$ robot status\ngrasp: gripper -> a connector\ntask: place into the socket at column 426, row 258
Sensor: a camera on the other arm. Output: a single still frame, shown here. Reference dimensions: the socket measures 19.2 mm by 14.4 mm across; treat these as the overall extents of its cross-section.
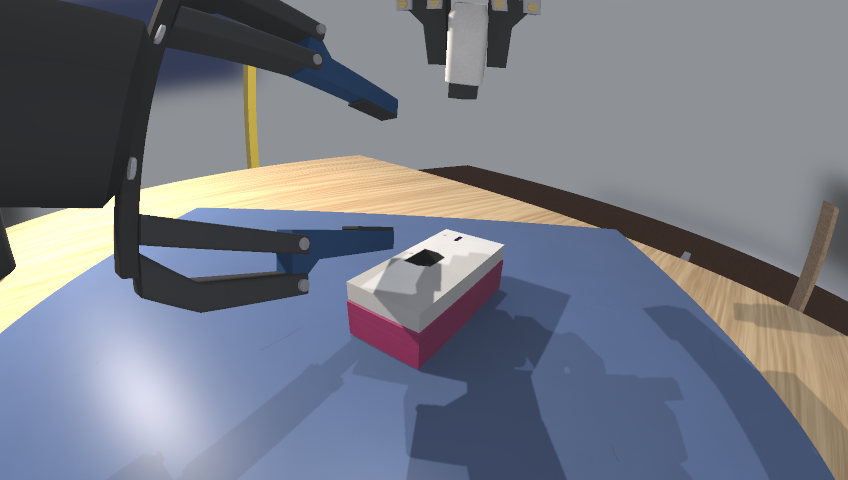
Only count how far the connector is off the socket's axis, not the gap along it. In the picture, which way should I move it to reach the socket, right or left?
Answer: left
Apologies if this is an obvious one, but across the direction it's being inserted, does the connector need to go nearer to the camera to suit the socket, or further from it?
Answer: nearer
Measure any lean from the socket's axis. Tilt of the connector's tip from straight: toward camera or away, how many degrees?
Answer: Away, 21°
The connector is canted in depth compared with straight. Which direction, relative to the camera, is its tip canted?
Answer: Away from the camera
